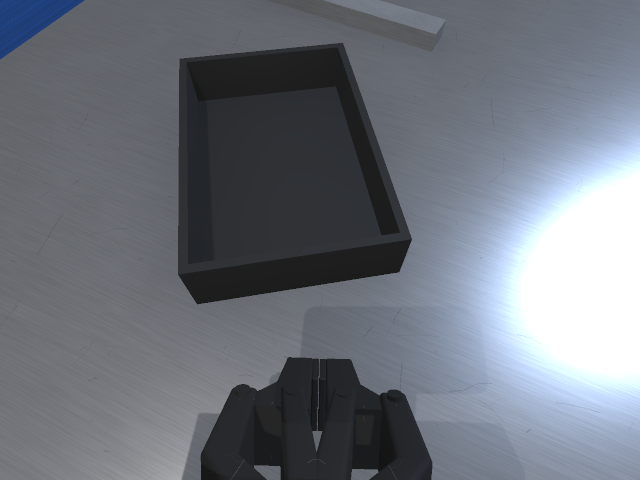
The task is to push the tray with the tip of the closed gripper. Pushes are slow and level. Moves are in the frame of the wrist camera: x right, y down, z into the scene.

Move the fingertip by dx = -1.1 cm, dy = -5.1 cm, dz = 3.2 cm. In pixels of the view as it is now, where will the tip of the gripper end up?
(293, 242)

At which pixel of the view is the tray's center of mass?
(280, 163)

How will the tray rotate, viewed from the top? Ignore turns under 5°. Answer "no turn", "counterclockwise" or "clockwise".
no turn

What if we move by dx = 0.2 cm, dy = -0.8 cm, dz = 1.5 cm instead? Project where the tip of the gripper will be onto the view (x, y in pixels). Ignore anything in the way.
(324, 349)

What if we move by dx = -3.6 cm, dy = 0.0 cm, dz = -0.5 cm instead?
(217, 388)

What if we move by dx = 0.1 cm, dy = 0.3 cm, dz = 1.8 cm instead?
(321, 375)
